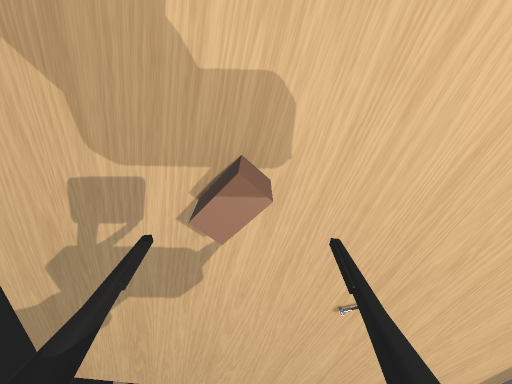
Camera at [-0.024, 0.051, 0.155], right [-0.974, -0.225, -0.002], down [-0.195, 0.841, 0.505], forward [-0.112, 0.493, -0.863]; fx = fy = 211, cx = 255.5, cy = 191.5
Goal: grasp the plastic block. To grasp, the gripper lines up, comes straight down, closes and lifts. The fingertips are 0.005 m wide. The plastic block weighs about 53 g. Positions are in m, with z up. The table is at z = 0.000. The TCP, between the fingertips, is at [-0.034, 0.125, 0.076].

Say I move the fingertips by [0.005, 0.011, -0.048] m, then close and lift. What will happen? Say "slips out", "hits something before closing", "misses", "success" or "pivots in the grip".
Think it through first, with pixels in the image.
Open fingertips: [174, 200] and [297, 203]
Their height above the table: 0.027 m
Way in: clear.
The fingers overlap it by 0.006 m from their tips.
Width at the pads: 0.046 m
Once gripped, the pads press on it about 25° from head-on.
Weight: about 53 g
Center of mass: [231, 200], 0.007 m horizontally from the middle of where it's gripped
The pads can hold that.
Answer: success
